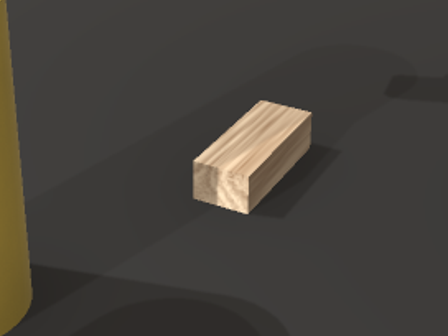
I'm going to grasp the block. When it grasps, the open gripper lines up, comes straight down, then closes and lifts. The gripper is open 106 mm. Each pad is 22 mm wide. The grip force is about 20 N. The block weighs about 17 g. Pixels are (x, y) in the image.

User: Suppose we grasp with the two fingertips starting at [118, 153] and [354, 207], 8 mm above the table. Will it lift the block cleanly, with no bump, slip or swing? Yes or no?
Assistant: Yes
